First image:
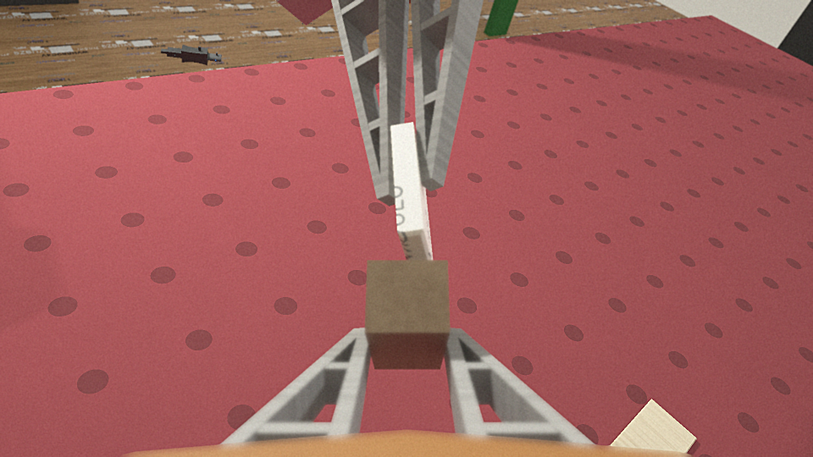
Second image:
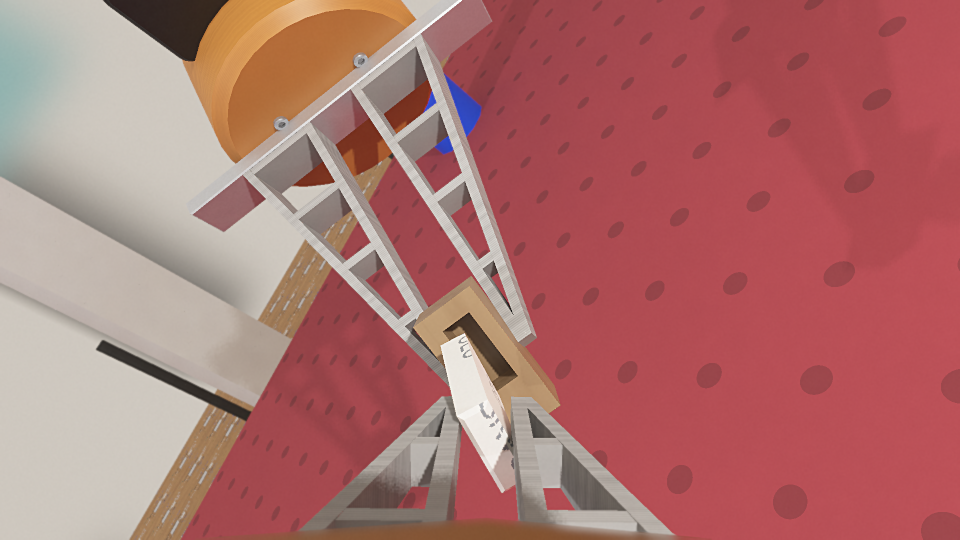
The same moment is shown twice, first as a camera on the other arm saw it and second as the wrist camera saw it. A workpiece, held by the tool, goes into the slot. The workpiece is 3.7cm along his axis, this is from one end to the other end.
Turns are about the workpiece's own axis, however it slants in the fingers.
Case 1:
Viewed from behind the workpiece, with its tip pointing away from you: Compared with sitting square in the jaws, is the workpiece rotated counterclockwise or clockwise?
Counterclockwise
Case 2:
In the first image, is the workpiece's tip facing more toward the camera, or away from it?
Toward
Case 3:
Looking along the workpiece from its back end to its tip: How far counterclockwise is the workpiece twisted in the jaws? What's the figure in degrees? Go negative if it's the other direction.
27.2
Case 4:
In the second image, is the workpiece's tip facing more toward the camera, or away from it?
Away
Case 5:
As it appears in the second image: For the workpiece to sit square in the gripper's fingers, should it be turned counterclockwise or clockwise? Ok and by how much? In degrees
Clockwise, 27.2°
